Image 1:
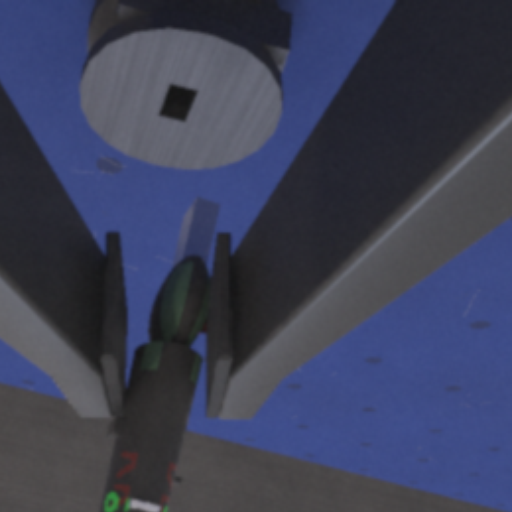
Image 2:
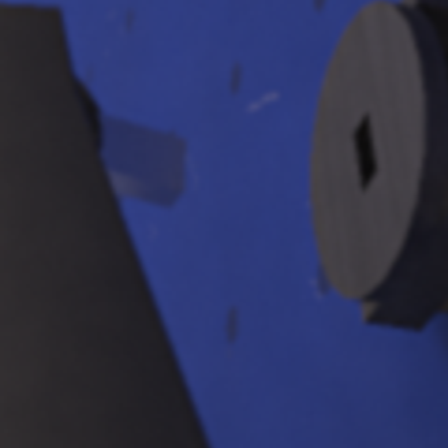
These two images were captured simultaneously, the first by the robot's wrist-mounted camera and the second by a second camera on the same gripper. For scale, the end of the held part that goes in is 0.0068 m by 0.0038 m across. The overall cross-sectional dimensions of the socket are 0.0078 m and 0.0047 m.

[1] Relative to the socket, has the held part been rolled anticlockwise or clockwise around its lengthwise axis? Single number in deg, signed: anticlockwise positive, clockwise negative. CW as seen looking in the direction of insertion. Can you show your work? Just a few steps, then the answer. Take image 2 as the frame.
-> Across its tip, its midline runs from (177, 201) to (180, 147)
Matched to the socket, that would run from (178, 200) to (180, 147)
So it's rolled about 2° clockwise
Answer: -2
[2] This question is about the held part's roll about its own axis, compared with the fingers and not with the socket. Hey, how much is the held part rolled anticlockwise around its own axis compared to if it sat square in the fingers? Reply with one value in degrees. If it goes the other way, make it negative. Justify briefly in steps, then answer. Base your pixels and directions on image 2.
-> Across its tip, its midline runs from (177, 201) to (180, 147)
Square in the fingers, that would run from (180, 196) to (177, 152)
So it's rolled about 15° clockwise
Answer: -15
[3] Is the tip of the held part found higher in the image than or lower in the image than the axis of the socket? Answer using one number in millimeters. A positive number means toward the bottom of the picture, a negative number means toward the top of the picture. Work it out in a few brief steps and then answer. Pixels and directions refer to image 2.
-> Tip at (179, 173), socket at (365, 152)
Gap along the axis ≈ 19.6 mm
Pushed straight in, it lands at (352, 201)
Its miss has a component of 51.1 px toward the bottom of the picture
Scale that way ≈ 9.3 px/mm
Offset = 51.1 / 9.3 = 5.5 mm
Answer: +5.5
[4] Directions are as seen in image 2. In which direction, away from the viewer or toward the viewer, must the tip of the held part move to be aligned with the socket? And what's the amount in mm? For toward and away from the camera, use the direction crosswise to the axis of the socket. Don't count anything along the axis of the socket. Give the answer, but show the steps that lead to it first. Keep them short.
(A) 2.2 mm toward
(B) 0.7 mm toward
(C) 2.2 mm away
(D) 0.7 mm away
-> Image 2: tip at (179, 173), socket at (365, 152)
Image 1: tip at (201, 209), socket at (177, 103)
Let g be the gap along the axis, d the offset away from image 2's camera, and s the offset downward in image 2
s ≈ 5.5 mm
In image 2 it looks 19.1 mm out along the axis: 0.93 g + 0.36 d - 0.01 s = 19.1
In image 1 it looks 5.5 mm across the axis (right is positive): 0.71 d + 0.71 s = 5.5
Solving: g = 19.7 mm, d = 2.2 mm
Answer: A
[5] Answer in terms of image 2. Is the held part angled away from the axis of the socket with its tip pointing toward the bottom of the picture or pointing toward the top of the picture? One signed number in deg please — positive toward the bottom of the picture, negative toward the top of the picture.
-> +7
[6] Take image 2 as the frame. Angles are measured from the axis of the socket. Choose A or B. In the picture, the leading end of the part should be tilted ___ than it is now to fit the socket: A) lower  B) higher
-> B
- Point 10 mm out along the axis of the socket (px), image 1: (171, 158)
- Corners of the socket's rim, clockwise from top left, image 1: (169, 83), (198, 90), (185, 122), (158, 115)
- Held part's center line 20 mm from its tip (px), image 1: (173, 332)
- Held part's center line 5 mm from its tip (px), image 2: (135, 161)
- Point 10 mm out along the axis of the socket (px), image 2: (276, 137)
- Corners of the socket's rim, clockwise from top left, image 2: (367, 110), (378, 171), (362, 194), (352, 133)
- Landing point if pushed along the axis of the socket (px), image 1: (213, 97)
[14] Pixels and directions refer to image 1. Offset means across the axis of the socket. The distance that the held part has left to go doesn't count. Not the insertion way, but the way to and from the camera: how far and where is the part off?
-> 2.1 mm too close to the camera
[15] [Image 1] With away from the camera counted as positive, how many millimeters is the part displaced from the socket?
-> -2.1 mm
